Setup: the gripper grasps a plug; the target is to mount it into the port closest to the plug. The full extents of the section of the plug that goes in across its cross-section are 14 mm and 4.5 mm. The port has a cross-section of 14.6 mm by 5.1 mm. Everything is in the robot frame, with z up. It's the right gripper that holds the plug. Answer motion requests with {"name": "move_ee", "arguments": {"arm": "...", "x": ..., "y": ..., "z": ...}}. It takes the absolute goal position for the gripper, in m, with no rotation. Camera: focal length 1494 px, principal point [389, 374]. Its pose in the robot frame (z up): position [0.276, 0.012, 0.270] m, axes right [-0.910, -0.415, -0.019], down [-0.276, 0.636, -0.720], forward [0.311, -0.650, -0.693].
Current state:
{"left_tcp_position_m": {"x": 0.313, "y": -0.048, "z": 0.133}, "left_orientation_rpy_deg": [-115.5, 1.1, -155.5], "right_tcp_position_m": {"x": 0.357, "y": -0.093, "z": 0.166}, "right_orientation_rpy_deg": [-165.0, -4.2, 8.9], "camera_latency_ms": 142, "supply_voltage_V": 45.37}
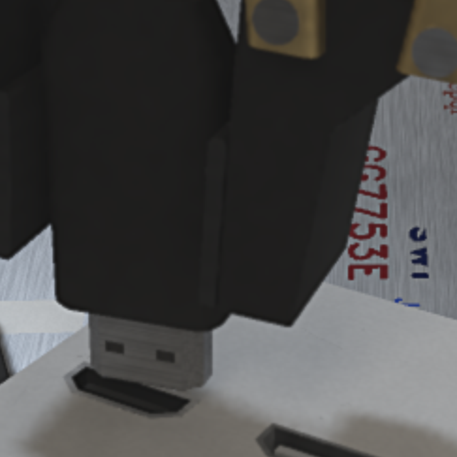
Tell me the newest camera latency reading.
142 ms
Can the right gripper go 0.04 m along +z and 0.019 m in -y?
{"name": "move_ee", "arguments": {"arm": "right", "x": 0.357, "y": -0.112, "z": 0.206}}
